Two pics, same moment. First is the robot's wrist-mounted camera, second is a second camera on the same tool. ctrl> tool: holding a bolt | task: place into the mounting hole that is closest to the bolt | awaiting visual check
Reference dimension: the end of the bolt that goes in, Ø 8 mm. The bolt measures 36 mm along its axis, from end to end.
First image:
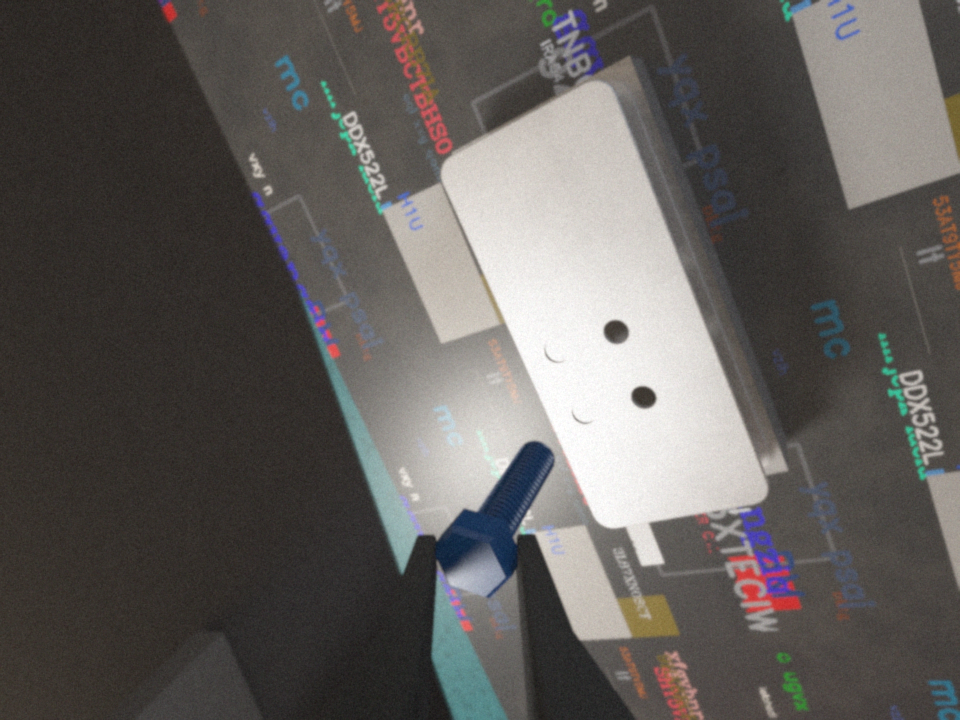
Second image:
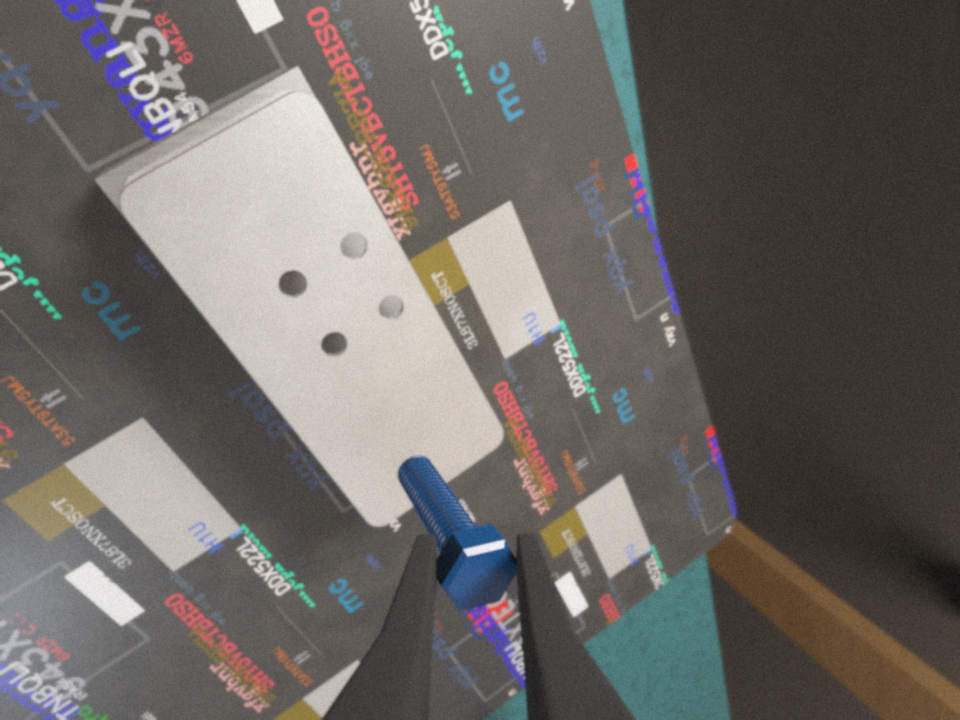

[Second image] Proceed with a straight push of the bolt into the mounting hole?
Yes. It's lined up and straight, so slide it straight in.

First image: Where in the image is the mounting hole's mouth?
(616, 332)

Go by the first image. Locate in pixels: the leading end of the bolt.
(537, 456)

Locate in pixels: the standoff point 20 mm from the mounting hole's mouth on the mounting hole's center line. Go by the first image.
(601, 354)

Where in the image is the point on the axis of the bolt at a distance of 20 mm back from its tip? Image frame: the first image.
(503, 510)

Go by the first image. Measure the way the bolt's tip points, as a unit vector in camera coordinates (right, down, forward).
[0.38, -0.36, 0.85]

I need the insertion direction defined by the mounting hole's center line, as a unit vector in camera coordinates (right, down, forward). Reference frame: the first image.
[0.38, -0.36, 0.85]

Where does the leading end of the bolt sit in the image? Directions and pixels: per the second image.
(414, 471)

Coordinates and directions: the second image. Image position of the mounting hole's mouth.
(334, 344)

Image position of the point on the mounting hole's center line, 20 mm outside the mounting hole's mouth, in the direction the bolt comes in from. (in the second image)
(348, 367)

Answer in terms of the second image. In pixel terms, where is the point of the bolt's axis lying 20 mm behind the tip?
(449, 524)

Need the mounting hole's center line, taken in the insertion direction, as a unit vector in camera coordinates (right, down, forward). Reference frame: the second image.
[-0.40, -0.35, 0.85]

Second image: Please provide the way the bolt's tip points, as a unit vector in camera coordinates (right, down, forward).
[-0.40, -0.35, 0.85]

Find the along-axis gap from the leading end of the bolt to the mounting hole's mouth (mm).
80.5

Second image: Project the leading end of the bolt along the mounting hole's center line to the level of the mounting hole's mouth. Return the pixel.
(334, 344)

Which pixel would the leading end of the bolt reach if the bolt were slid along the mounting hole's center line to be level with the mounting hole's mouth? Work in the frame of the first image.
(616, 332)

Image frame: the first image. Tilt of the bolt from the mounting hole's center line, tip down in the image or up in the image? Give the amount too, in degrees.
0°

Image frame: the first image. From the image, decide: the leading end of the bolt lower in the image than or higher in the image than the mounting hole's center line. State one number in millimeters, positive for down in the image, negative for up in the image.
-0.1
